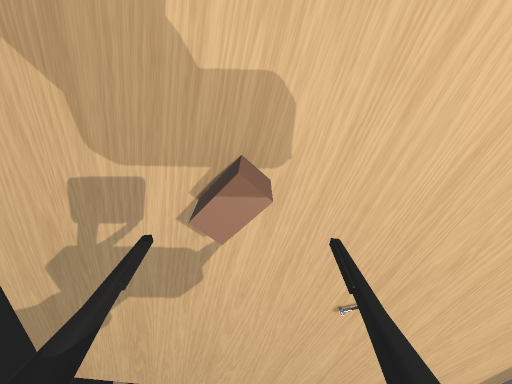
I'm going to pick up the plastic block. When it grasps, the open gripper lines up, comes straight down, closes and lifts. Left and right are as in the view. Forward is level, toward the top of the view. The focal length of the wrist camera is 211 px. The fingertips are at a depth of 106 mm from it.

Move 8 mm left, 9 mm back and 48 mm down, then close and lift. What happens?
It's held firmly, and lifts cleanly.
